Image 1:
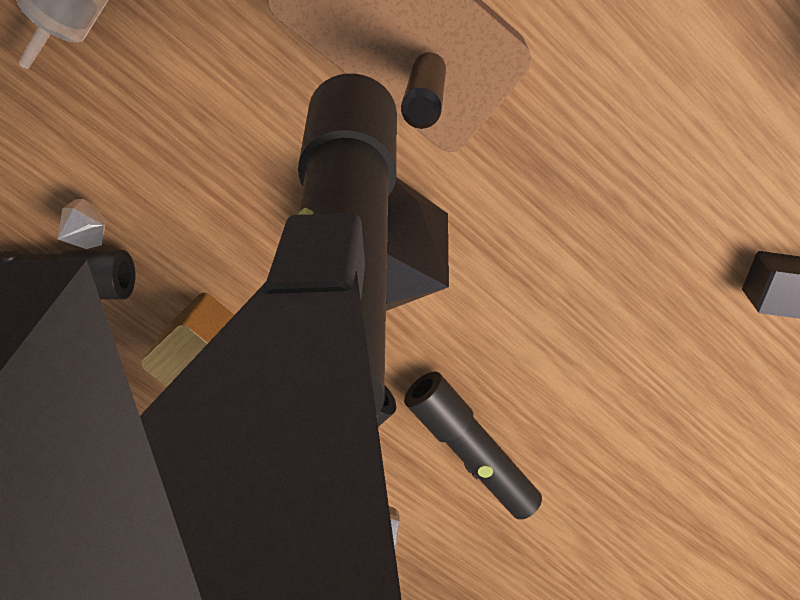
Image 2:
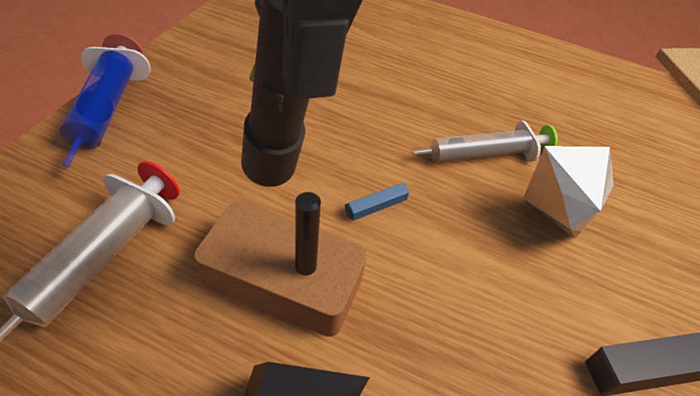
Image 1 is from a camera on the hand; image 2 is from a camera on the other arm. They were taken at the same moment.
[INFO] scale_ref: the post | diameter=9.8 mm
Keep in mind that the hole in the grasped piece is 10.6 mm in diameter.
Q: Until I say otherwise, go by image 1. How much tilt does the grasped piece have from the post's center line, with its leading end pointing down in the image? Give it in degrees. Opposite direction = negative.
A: -16
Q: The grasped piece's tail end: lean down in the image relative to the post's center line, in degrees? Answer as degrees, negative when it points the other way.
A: +16
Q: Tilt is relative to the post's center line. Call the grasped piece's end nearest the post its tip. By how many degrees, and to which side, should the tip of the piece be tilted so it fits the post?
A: 4° to the right
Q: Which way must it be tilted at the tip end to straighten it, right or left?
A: right
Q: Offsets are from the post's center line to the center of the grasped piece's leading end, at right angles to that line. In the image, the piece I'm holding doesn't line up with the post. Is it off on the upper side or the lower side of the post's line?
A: upper
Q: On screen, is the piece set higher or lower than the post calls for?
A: higher
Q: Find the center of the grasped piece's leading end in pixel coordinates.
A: (352, 113)
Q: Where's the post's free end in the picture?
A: (420, 110)
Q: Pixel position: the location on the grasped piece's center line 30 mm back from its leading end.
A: (345, 198)
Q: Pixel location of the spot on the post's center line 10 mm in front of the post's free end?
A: (418, 121)
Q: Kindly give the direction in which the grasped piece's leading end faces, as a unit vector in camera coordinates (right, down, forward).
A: [0.00, -0.70, 0.71]
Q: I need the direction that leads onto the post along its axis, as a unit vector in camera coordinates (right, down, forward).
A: [0.08, -0.49, 0.87]
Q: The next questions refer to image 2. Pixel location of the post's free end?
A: (308, 198)
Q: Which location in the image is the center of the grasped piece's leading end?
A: (268, 163)
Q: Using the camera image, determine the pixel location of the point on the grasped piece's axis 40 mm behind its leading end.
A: (281, 92)
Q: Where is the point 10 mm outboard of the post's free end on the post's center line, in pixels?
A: (308, 181)
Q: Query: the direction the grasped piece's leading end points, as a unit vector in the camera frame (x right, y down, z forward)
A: [-0.23, 0.43, 0.87]
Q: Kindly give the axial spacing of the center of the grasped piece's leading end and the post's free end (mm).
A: 18.5 mm
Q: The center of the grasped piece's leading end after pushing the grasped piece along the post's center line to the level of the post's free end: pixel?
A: (270, 197)
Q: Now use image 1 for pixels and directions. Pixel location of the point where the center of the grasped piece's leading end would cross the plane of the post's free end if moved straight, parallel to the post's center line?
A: (363, 93)
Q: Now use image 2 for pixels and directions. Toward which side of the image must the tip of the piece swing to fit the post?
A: Right
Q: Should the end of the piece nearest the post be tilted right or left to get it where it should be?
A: right
